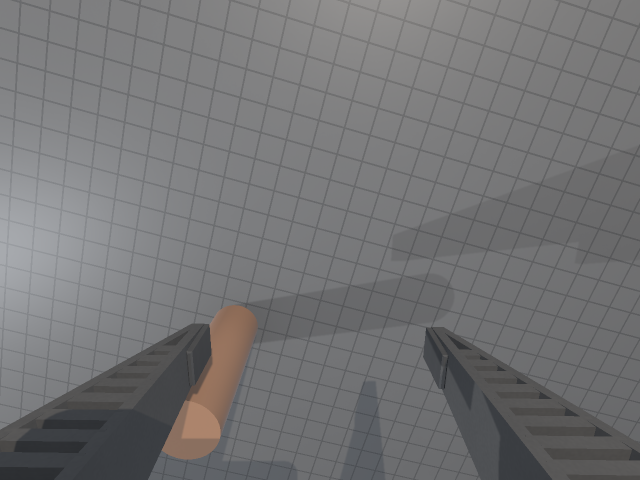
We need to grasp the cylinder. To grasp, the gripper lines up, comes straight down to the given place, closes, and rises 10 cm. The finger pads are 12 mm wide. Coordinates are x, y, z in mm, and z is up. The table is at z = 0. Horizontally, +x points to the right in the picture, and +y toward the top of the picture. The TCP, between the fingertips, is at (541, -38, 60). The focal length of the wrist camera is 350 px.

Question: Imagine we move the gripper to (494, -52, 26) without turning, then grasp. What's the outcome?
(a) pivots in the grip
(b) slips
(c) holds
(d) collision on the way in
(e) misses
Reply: c

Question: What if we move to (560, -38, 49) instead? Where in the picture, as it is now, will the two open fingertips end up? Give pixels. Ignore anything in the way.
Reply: (266, 325) and (463, 328)

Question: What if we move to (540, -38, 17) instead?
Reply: (236, 291) and (395, 293)

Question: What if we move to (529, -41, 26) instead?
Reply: (206, 305) and (375, 307)
